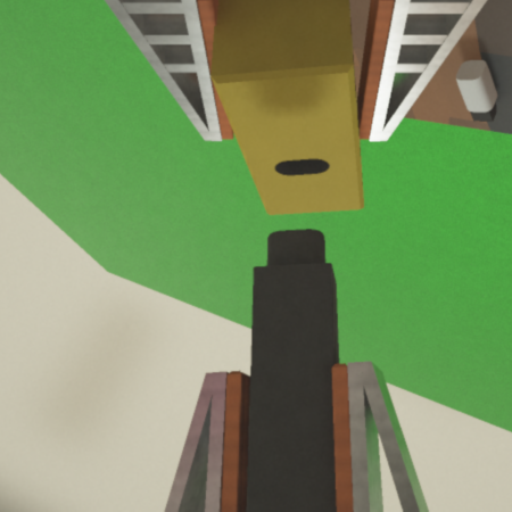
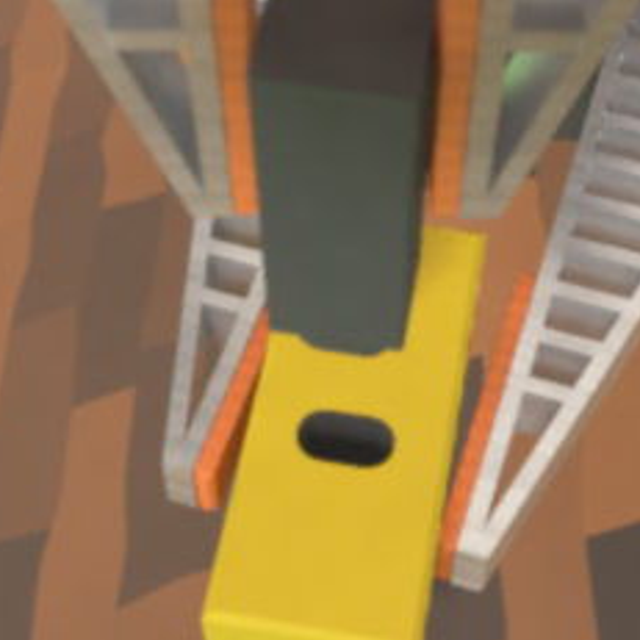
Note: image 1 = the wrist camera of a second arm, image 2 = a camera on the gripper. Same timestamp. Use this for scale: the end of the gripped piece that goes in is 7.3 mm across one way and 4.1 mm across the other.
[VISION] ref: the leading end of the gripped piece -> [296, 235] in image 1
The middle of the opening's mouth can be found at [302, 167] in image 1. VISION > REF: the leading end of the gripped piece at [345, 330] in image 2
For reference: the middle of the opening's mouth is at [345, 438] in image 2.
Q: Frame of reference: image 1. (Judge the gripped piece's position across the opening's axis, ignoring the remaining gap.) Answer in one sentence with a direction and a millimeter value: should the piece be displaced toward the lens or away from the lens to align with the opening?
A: It should be displaced 2.8 mm away from the lens.
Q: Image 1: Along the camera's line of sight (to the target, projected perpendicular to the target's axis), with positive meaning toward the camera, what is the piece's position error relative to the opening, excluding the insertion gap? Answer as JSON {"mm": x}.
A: {"mm": 2.8}
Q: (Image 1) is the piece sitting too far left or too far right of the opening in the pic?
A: too far left
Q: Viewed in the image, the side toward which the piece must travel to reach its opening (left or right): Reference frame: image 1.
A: Right
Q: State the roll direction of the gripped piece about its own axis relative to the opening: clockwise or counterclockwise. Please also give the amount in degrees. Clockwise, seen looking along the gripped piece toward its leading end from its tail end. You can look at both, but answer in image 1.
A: 0.0°
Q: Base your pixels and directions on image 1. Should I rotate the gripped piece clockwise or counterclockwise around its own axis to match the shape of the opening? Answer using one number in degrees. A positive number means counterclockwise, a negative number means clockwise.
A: 0.0
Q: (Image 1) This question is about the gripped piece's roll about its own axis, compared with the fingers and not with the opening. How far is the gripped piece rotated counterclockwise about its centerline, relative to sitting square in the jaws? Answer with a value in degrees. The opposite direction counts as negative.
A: -10.3
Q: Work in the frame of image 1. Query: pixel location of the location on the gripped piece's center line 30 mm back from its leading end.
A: [297, 505]
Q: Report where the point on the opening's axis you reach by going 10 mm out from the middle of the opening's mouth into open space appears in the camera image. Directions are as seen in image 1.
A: [303, 234]
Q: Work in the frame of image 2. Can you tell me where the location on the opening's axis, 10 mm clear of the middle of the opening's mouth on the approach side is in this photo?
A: [345, 375]
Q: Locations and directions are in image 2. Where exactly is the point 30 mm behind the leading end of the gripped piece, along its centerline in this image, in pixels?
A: [344, 52]
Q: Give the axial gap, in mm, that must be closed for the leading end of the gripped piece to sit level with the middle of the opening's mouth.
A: 11.3 mm
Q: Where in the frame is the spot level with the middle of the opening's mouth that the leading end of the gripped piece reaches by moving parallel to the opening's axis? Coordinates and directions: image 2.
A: [345, 404]
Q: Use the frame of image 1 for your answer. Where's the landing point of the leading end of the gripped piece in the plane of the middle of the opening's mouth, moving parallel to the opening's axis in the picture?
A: [295, 157]
